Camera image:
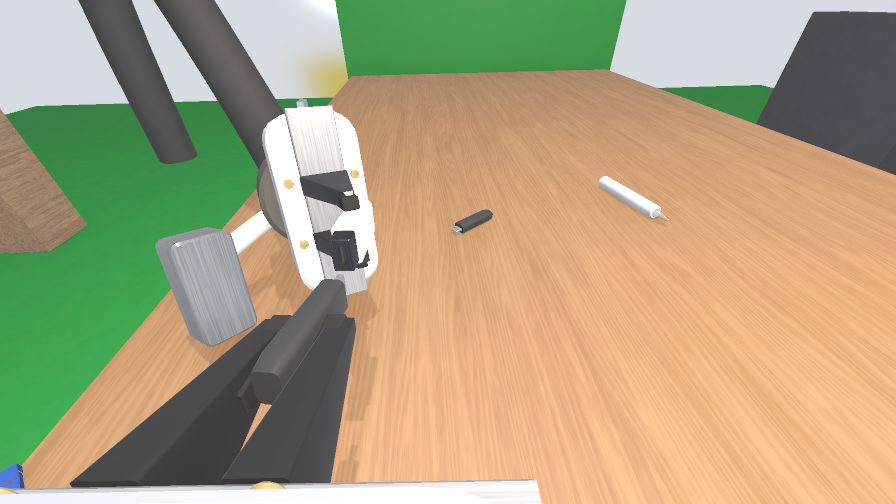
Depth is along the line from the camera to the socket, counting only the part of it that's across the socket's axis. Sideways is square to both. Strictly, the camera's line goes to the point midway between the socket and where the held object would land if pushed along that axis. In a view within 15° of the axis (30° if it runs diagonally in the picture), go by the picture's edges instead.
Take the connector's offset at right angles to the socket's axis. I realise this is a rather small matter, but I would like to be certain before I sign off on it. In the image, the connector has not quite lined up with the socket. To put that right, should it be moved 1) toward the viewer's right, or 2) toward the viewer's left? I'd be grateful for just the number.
2

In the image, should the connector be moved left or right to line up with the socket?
Left

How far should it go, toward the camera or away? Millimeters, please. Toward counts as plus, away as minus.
+3 mm

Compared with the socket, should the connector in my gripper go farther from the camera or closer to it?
It should go closer to the camera.

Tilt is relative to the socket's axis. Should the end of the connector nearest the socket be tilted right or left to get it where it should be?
left
